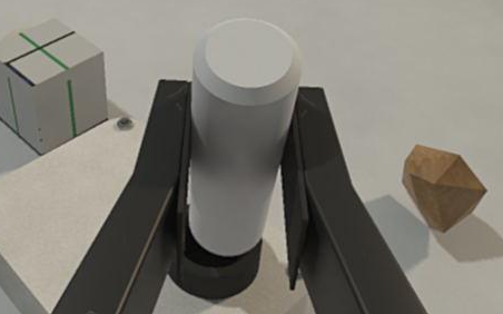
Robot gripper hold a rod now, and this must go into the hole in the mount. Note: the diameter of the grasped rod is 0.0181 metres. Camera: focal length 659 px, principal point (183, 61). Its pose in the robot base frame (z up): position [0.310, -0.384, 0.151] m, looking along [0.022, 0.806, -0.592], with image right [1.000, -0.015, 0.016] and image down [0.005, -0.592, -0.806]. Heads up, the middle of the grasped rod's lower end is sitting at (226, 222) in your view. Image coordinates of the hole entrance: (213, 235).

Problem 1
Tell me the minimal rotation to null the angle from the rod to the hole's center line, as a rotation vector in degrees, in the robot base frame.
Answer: [-16, 1, 0]

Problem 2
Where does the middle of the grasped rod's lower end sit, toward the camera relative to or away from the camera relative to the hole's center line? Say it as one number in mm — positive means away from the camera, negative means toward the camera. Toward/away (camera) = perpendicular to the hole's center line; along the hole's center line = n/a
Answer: -3

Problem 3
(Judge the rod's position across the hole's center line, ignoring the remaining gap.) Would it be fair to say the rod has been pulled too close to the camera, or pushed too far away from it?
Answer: pulled

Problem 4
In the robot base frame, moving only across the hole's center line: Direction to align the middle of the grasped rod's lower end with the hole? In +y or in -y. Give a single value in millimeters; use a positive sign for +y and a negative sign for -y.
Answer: 4

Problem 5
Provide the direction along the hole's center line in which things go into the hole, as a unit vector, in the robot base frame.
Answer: [0.00, 0.00, -1.00]

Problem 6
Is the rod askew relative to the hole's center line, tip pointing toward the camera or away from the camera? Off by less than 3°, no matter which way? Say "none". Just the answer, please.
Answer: away

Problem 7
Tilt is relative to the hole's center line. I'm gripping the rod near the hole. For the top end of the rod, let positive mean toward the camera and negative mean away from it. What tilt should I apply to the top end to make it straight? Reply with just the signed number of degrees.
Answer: -16
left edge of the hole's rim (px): (176, 232)
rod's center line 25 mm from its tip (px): (233, 172)
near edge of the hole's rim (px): (210, 266)
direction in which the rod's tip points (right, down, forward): [0.00, 0.61, 0.79]
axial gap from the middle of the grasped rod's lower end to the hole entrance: 9 mm
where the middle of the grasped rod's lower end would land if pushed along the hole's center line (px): (224, 247)
